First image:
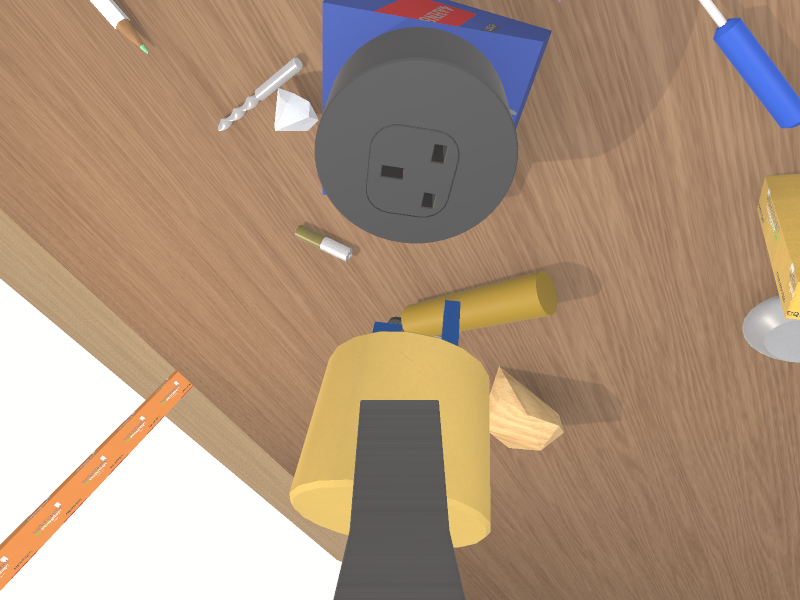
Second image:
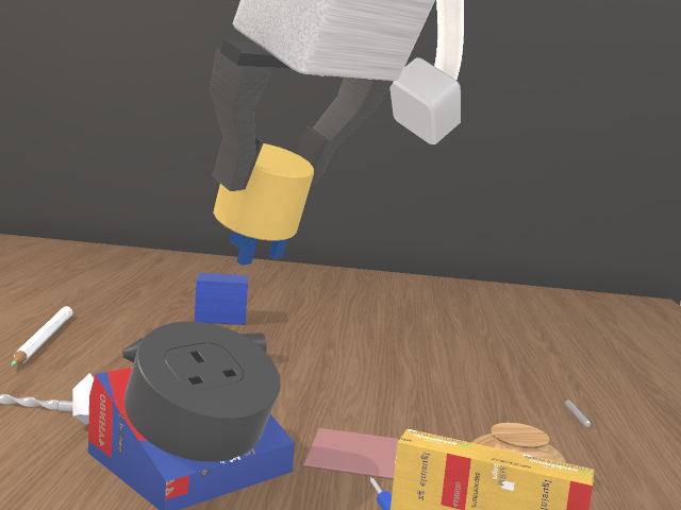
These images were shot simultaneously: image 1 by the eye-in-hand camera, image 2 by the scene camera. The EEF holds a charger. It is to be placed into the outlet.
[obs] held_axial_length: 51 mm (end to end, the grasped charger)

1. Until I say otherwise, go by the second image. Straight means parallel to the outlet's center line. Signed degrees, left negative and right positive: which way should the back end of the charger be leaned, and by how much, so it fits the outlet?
+4°

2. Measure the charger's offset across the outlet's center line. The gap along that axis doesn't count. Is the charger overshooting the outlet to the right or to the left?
right

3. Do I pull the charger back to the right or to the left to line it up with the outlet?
left

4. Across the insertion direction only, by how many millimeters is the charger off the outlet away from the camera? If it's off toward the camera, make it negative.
-2.8 mm

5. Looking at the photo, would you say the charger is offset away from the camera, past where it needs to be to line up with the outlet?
No

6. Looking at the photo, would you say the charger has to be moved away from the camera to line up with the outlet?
Yes

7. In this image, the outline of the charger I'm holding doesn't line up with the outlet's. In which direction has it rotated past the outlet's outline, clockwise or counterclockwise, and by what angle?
Counterclockwise, 8°.

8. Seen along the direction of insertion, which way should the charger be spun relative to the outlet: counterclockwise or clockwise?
It should be spun clockwise.

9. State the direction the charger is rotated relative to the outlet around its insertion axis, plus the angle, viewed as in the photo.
counterclockwise, 8°

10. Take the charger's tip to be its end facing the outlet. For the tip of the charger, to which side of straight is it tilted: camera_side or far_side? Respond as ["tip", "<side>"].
["tip", "camera_side"]
